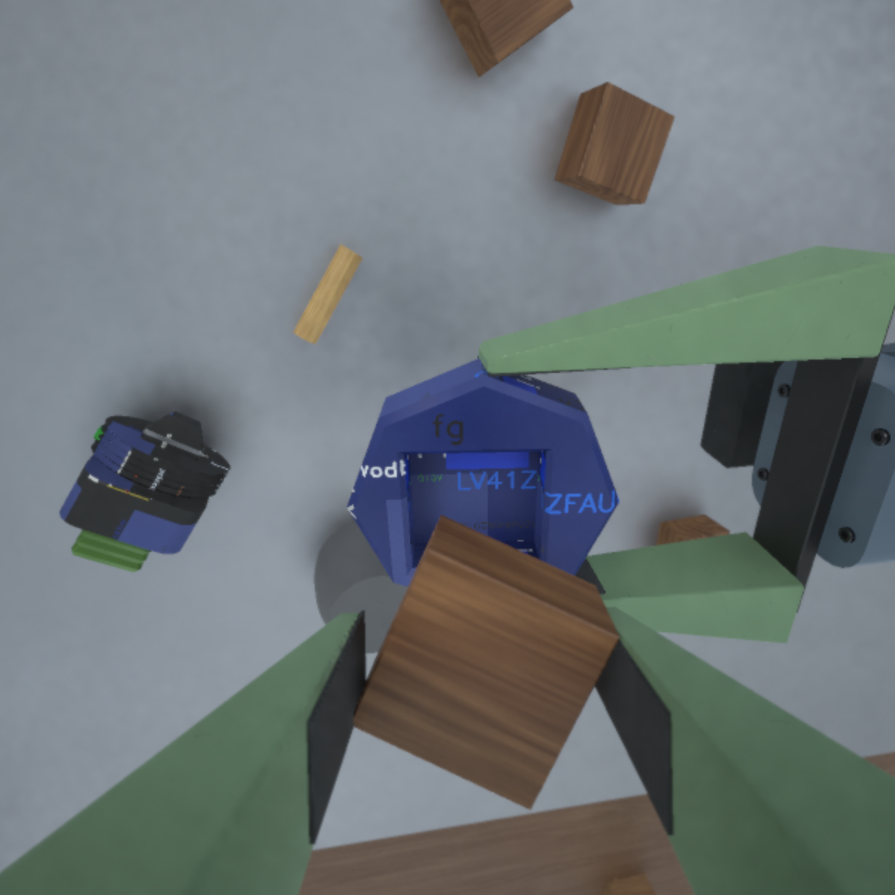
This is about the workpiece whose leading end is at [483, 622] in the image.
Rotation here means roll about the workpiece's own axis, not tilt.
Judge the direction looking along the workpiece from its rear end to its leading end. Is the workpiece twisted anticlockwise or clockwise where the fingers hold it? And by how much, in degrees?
25° clockwise

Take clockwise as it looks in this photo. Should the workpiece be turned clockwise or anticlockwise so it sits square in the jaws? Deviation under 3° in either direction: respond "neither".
anticlockwise

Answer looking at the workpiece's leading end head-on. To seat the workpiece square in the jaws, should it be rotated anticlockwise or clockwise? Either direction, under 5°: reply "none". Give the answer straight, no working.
clockwise
